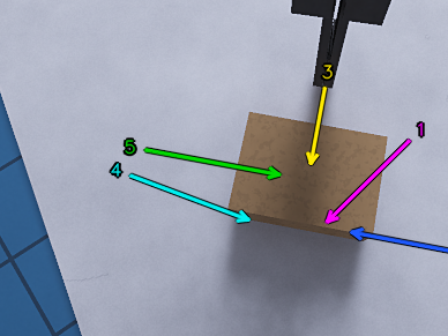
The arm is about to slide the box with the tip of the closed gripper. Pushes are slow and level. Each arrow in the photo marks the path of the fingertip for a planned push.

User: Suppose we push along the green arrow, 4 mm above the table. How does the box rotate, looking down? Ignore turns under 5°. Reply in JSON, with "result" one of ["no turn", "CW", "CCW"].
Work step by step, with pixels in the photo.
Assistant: The push goes from (146, 150) to (278, 174).
In the photo, it goes mostly right.
The center of mass is at (307, 178).
The push's line passes through the center of mass.
Pushing right, through the center of mass, slides it with almost no turn.
Answer: {"result": "no turn"}
